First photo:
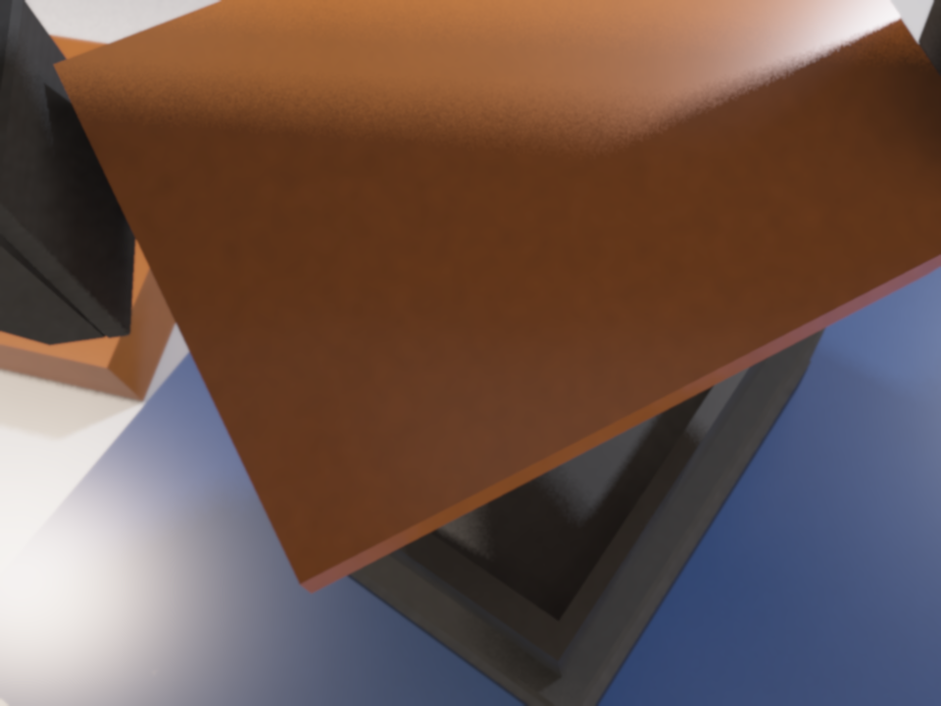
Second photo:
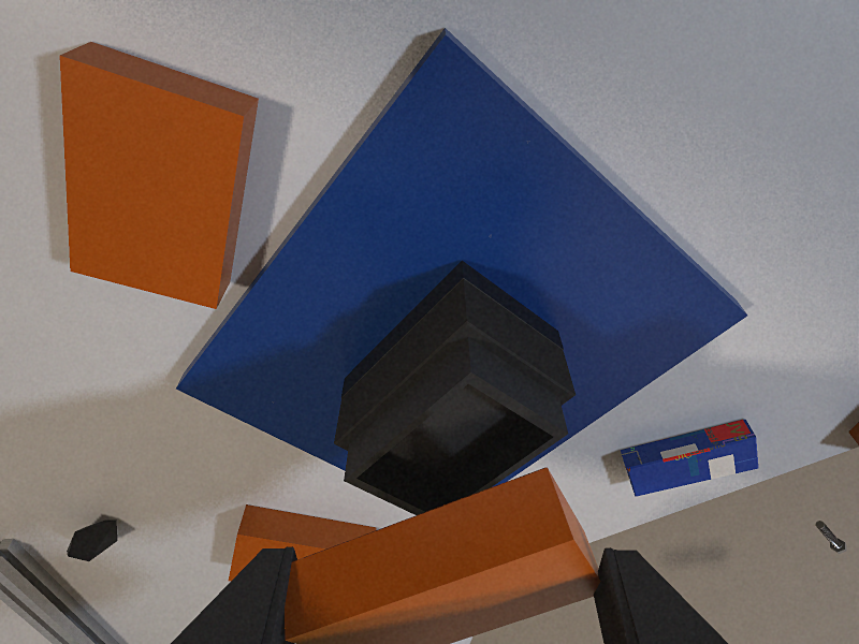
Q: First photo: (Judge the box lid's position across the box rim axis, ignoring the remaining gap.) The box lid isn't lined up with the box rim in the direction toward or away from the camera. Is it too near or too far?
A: Too far

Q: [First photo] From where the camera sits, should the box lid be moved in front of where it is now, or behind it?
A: in front

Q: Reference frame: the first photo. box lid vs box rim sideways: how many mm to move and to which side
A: 2 mm, right

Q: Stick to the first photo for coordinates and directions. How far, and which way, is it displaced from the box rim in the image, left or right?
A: 2 mm left

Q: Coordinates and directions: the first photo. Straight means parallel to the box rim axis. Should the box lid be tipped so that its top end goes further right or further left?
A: left

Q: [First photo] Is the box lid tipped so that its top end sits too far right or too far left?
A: right

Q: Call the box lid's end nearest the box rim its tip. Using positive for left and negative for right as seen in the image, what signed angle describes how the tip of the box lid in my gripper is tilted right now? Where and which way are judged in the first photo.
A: 11.1°

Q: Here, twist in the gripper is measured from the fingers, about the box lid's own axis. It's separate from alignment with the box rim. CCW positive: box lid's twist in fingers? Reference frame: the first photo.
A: +21.2°

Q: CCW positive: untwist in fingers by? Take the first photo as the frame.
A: -21.2°

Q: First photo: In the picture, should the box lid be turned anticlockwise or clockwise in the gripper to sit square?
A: clockwise

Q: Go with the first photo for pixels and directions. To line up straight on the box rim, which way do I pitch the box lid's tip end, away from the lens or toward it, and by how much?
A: Toward the lens, 9.2°

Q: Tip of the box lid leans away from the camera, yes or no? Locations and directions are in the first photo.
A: Yes

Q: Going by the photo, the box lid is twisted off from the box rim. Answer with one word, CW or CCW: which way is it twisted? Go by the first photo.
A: CW

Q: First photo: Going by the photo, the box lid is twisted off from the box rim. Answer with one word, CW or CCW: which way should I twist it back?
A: CCW

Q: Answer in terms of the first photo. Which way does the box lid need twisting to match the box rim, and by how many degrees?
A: Counterclockwise, 27.0°
